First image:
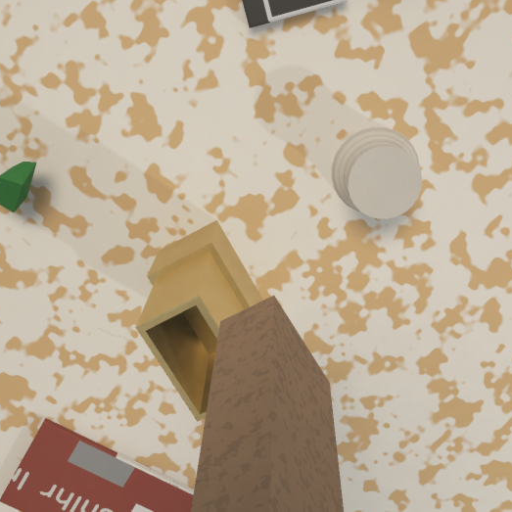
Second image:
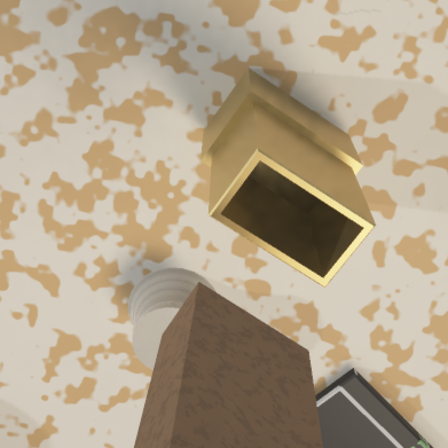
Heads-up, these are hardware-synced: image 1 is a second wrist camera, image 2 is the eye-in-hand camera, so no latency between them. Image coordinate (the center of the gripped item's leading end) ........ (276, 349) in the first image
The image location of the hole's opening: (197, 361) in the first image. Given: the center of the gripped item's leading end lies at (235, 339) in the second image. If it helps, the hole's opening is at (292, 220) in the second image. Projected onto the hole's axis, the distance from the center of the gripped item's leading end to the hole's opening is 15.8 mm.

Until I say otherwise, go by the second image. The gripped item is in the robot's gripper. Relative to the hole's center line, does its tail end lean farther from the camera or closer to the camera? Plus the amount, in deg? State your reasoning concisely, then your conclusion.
If it were straight, the gripped item would be seen about 33° from end-on
It's seen about 26° from end-on
Its tail end leans 33 - 26 = 7° closer to the camera, so its tip points farther from the camera
=> 7 degrees closer
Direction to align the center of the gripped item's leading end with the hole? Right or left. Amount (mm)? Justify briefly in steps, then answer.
Tip at (235, 339), hole at (292, 220)
Gap along the axis ≈ 15.8 mm
Pushed straight in, it lands at (234, 299)
Its miss has a component of 64.4 px left
Scale that way ≈ 4.65 px/mm
Offset = 64.4 / 4.65 = 13.8 mm
=> 13.8 mm right
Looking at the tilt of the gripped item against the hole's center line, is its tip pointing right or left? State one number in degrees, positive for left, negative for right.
-1
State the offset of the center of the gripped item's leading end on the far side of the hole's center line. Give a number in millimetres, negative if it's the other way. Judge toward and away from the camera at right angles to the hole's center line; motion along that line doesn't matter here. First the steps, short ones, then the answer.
The second image: tip at (235, 339), hole at (292, 220)
The first image: tip at (276, 349), hole at (197, 361)
Let g be the gap along the axis, d the offset away from the second image's camera, and s the offset to the right in the second image
s ≈ -13.9 mm
In the second image it looks 21.3 mm out along the axis: 0.42 g + 0.9 d + 0.09 s = 21.3
In the first image it looks -5.6 mm out along the axis: 0.47 g - 0.87 d - 0.16 s = -5.6
Solving: g = 16.0 mm, d = 17.6 mm
=> 17.6
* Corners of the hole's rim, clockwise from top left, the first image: (145, 330), (196, 305), (248, 390), (199, 414)
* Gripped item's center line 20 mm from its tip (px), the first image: (275, 405)
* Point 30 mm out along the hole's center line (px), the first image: (185, 427)
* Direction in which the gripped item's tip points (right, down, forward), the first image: [0.02, -0.42, 0.91]
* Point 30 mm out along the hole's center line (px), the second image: (305, 292)
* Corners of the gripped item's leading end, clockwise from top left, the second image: (201, 287), (300, 349), (269, 391), (171, 330)
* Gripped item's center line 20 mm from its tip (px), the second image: (233, 391)
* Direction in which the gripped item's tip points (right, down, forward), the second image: [0.04, -0.21, 0.98]
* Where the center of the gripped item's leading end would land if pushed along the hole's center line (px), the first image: (274, 320)
